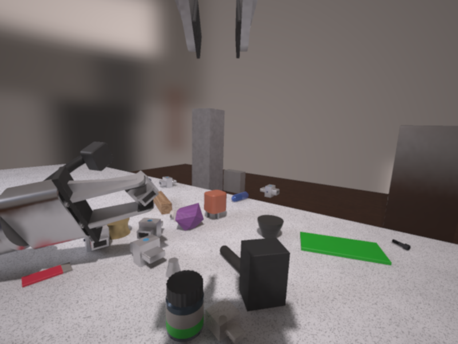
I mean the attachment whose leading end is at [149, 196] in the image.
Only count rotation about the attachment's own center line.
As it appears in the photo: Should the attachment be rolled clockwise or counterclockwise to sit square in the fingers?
clockwise

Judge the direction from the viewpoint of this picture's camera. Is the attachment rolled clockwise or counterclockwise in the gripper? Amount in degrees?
counterclockwise, 16°

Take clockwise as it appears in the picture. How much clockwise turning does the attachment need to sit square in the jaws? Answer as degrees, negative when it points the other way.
16

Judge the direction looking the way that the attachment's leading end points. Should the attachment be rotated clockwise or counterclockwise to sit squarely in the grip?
counterclockwise
